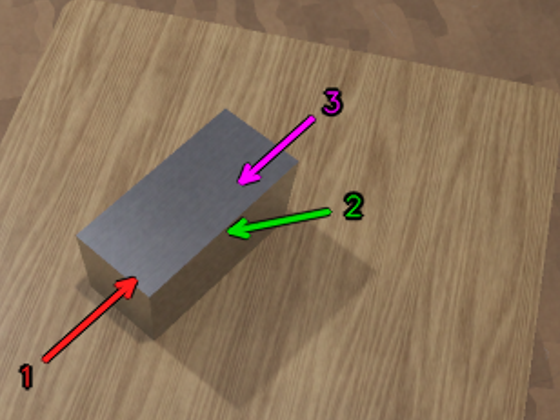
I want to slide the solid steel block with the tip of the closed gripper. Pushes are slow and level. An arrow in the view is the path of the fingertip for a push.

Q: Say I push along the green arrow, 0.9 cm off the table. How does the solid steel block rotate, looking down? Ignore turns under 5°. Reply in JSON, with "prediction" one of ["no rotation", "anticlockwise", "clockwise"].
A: {"prediction": "anticlockwise"}
